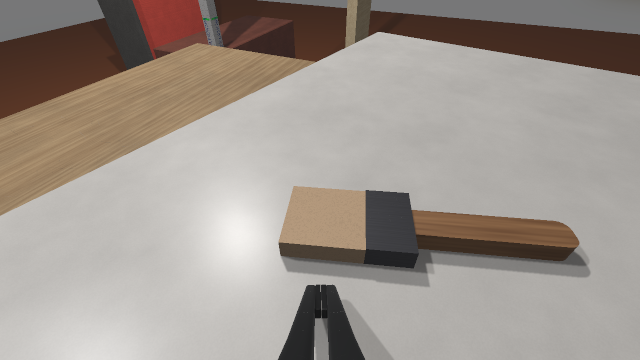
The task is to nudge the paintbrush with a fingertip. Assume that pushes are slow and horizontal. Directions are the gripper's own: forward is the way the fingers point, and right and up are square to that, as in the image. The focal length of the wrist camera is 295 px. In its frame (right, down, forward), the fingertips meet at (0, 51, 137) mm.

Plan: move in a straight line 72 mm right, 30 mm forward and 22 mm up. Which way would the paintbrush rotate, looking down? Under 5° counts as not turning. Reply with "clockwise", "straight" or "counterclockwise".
counterclockwise

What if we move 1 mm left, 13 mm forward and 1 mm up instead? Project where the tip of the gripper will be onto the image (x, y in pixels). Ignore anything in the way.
(319, 275)
